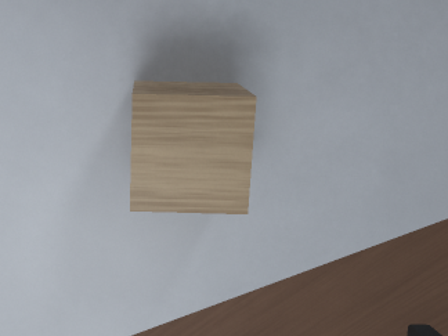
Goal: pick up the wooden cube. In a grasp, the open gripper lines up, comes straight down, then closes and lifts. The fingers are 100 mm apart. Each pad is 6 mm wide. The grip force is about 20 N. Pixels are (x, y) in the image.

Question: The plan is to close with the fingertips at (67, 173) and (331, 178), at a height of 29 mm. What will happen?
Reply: It's held firmly, and lifts cleanly.
